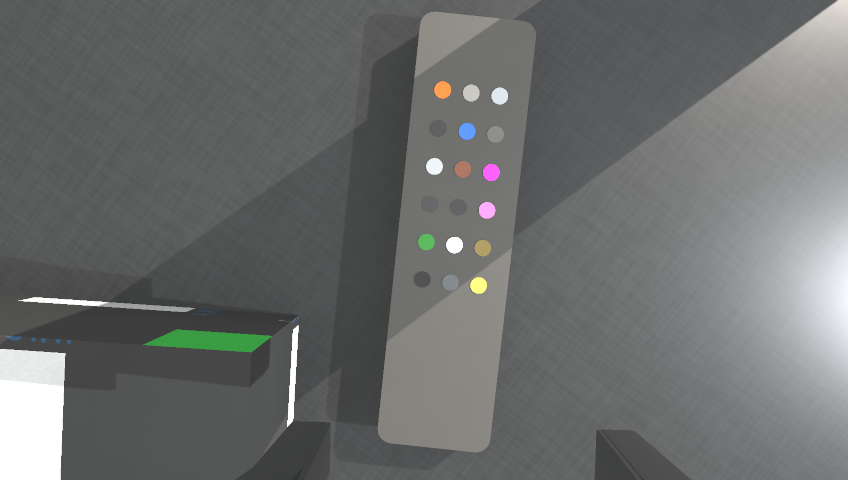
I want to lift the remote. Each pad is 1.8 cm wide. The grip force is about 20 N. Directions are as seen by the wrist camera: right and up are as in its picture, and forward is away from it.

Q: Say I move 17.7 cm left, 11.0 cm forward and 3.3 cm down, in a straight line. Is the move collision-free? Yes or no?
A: No

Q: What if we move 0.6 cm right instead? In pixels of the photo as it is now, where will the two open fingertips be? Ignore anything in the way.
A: (355, 457) and (620, 465)

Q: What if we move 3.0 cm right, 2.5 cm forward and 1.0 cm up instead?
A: (447, 389) and (672, 395)

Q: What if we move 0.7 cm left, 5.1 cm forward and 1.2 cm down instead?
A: (334, 435) and (528, 441)
